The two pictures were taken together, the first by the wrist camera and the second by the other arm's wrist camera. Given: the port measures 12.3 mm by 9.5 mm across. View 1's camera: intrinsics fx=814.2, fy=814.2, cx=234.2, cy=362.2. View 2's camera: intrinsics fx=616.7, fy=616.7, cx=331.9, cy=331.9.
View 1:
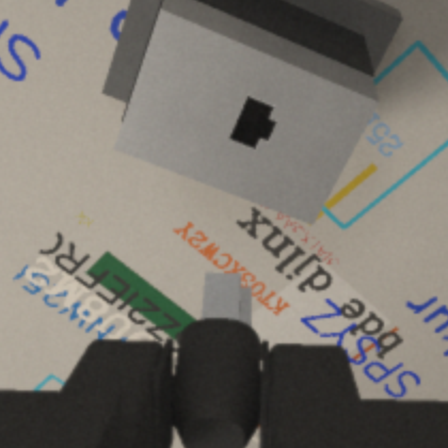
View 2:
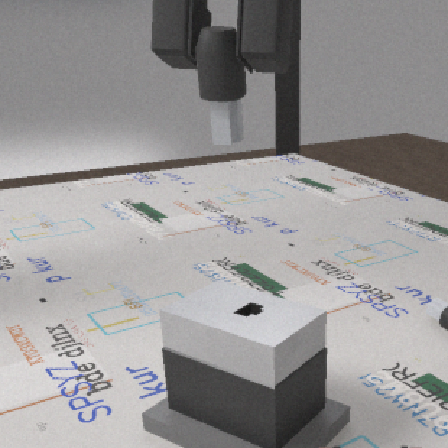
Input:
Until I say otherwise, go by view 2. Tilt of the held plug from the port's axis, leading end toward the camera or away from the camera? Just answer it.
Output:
away
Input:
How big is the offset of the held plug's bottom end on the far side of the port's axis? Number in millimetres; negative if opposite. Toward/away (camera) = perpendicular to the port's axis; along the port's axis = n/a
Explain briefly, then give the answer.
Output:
View 2: leading end at (227, 140), port at (248, 309)
View 1: leading end at (223, 295), port at (251, 123)
Let g be the gap along the axis, d the offset away from view 2's camera, and s the offset to the right in view 2
s ≈ -5.6 mm
In view 2 it looks 60.4 mm out along the axis: 0.9 g + 0.43 d + 0.01 s = 60.4
In view 1 it looks 32.0 mm out along the axis: 0.4 g - 0.87 d - 0.28 s = 32.0
Solving: g = 68.8 mm, d = -3.4 mm
Answer: -3.4
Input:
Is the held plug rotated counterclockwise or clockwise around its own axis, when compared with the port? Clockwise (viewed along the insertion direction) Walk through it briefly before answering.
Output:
Across its leading end, its midline runs from (215, 139) to (239, 141)
Matched to the port, that would run from (217, 138) to (236, 142)
So it's rolled about 22° counterclockwise
Answer: counterclockwise
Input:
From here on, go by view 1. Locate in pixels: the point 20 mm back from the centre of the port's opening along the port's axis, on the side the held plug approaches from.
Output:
(250, 158)
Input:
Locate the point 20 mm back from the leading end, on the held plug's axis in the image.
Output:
(218, 369)
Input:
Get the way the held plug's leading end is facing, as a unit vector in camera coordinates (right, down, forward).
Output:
[0.03, -0.71, 0.70]
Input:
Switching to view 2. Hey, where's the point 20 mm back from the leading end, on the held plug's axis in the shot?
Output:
(222, 80)
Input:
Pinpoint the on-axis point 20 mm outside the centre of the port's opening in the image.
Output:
(247, 264)
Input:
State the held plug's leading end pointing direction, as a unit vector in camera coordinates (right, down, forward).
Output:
[-0.01, 0.84, 0.54]
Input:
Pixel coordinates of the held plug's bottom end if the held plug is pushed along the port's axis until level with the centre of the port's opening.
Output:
(235, 313)
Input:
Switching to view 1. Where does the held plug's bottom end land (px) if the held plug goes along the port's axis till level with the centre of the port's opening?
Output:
(234, 141)
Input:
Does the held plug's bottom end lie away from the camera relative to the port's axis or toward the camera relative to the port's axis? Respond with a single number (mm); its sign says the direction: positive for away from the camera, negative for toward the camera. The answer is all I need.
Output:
5.3
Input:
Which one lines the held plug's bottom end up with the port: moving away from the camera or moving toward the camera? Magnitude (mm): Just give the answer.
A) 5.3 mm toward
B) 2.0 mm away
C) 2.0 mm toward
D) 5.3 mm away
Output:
A
